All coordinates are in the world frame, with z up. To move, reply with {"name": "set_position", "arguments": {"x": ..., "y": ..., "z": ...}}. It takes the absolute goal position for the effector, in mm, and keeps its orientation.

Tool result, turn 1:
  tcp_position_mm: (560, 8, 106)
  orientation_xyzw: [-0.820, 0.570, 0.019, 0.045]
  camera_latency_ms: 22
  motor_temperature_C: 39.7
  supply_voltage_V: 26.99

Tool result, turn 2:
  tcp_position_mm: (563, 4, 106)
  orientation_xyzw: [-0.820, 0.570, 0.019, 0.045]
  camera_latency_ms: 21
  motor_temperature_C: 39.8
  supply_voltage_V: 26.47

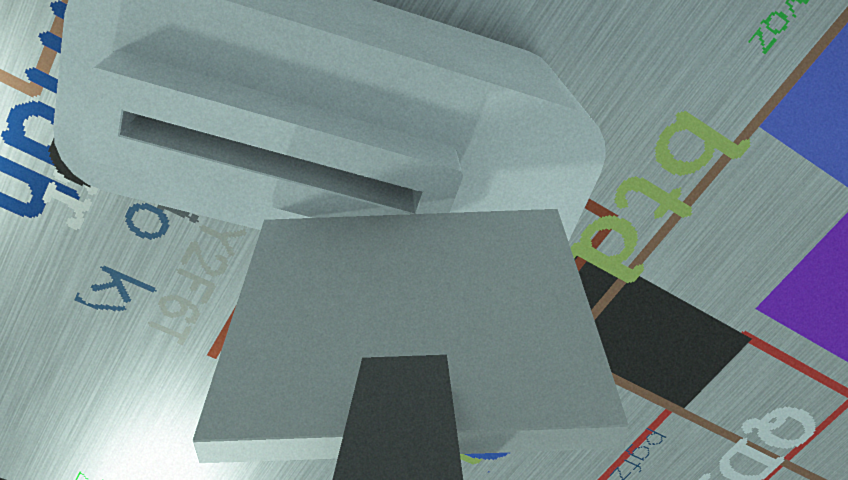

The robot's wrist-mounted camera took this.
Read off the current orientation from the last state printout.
[-0.820, 0.570, 0.019, 0.045]
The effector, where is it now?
(563, 4, 106)
